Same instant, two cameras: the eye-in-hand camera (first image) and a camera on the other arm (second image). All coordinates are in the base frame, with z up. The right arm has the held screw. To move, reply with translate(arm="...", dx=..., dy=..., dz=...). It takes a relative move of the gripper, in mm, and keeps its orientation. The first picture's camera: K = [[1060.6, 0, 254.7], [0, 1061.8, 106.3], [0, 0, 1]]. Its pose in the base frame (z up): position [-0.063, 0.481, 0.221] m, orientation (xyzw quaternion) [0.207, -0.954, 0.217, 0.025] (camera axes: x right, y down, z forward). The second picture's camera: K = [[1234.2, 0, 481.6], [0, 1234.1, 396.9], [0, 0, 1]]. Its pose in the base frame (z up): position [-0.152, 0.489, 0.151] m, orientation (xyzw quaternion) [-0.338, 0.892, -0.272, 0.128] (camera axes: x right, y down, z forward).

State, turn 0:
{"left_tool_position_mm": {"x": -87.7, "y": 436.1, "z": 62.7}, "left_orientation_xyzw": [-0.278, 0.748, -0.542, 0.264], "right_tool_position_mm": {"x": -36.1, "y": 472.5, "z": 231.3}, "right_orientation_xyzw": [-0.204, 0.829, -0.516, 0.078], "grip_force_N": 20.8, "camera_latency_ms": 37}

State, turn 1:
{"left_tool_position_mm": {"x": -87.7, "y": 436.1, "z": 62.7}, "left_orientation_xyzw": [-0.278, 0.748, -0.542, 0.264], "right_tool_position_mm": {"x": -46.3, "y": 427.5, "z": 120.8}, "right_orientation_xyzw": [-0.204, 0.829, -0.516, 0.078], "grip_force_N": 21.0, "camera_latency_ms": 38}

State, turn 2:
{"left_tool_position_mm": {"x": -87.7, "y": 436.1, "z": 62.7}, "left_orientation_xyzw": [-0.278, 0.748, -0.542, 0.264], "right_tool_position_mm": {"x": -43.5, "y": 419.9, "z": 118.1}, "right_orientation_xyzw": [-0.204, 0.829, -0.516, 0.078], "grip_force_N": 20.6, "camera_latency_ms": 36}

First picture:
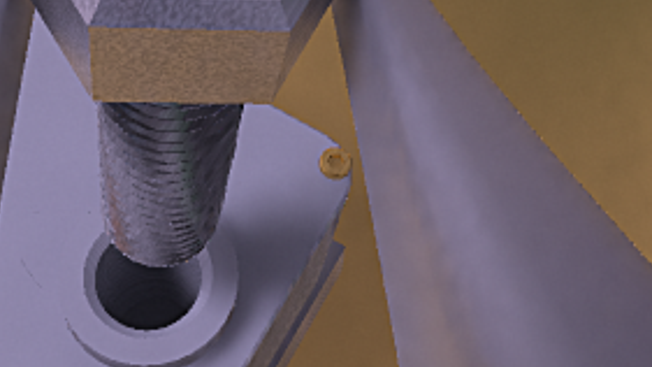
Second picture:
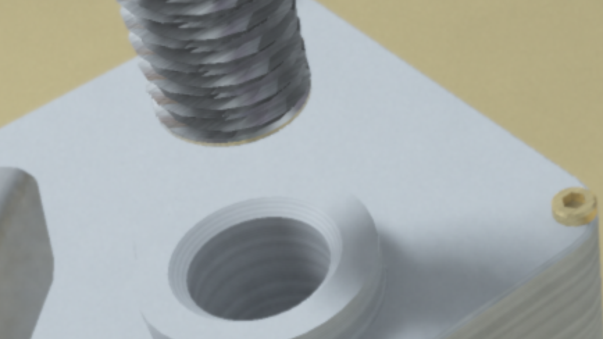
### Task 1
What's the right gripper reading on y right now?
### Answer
419.9
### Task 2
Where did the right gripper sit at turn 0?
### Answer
{"x": -36.1, "y": 472.5, "z": 231.3}
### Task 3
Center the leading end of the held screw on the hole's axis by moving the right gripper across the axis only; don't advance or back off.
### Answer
translate(arm="right", dx=1.6, dy=3.6, dz=-0.1)
